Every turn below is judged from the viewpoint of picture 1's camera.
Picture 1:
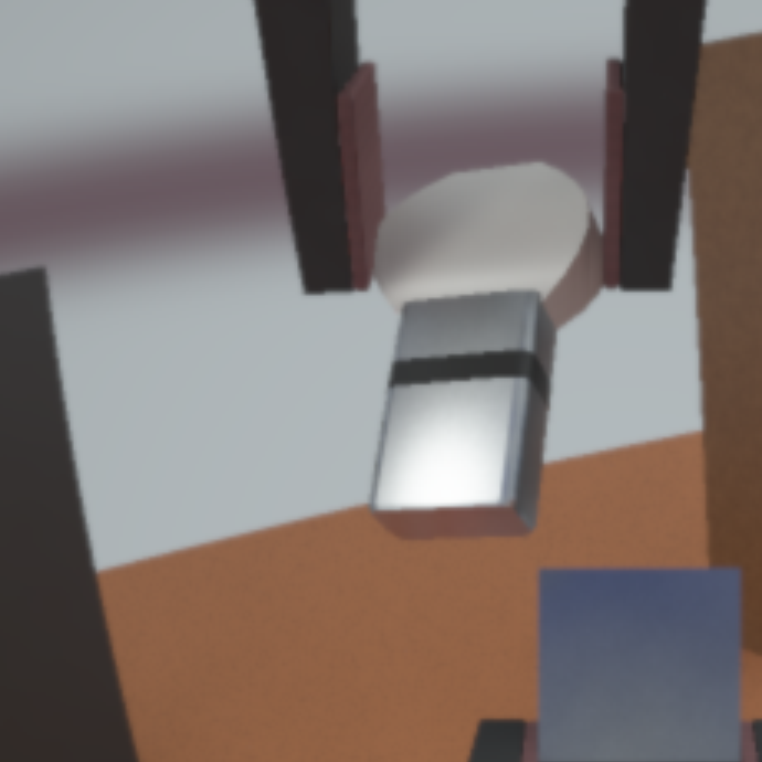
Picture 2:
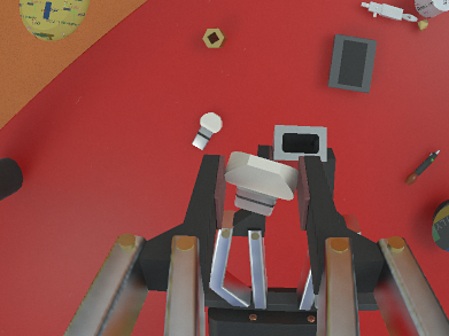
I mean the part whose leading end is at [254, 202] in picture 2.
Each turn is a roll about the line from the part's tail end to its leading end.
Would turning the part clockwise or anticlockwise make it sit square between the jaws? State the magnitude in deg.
Clockwise, 16°
